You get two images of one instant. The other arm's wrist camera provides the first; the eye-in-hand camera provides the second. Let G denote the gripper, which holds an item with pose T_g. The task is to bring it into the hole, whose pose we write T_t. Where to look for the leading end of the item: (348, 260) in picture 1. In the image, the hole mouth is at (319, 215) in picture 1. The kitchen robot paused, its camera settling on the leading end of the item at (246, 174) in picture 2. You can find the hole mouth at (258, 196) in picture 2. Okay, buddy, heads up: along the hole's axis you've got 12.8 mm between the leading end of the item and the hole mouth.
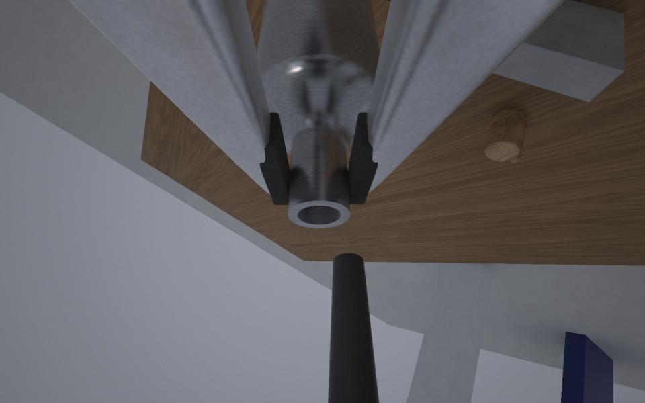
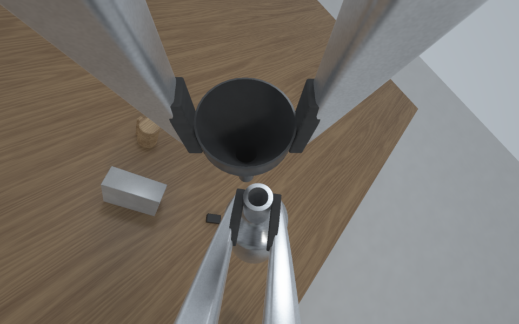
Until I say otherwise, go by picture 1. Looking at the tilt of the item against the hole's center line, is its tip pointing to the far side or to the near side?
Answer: Far side
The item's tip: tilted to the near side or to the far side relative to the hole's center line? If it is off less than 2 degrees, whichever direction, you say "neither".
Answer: Far side
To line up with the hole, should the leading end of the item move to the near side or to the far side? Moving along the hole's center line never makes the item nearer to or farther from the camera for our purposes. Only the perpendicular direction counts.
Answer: Near side
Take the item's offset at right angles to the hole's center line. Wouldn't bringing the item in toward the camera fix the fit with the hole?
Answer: Yes
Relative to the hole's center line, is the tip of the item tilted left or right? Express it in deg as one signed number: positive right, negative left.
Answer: 1
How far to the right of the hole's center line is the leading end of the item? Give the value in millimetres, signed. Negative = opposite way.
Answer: 9
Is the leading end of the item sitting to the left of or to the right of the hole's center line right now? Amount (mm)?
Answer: Right, 9 mm
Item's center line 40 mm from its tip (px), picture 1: (353, 398)
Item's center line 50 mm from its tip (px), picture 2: (246, 145)
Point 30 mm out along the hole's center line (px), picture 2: (260, 177)
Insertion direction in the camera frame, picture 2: [-0.04, 0.51, 0.86]
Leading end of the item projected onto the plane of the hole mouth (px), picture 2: (246, 183)
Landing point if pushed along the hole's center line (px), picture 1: (346, 226)
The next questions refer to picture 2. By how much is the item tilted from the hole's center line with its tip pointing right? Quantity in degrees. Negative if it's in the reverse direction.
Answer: -1
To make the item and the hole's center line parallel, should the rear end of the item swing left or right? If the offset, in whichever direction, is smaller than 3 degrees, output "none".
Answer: none
